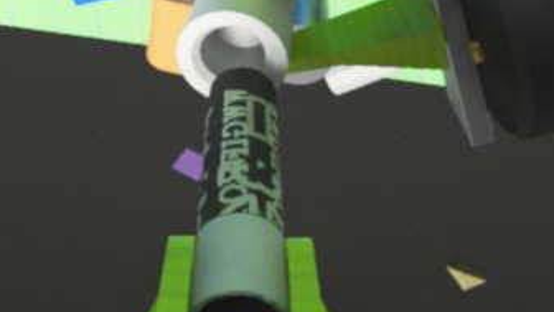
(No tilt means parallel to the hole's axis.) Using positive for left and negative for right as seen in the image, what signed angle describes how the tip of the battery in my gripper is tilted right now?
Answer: 8°
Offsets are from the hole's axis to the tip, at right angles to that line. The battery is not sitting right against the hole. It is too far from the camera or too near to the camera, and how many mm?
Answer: Too far from the camera, by 5.1 mm.
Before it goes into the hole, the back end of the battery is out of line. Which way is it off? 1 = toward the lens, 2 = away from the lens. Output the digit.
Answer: 1
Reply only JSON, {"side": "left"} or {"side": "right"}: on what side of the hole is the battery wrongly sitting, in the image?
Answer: {"side": "right"}
